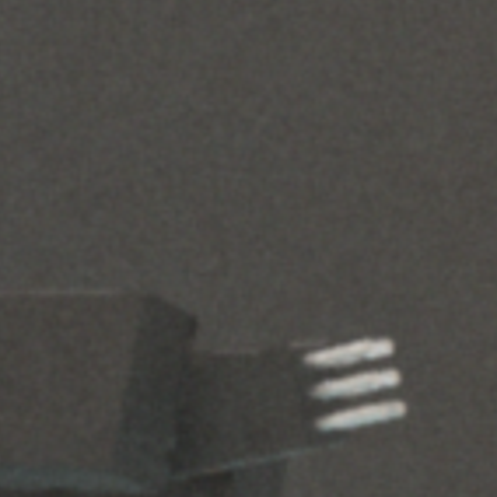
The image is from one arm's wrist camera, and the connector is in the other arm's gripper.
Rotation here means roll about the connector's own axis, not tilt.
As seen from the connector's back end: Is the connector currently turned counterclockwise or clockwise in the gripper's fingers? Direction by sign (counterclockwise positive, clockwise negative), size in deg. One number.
-21

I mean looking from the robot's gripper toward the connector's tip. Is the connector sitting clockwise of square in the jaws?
Yes
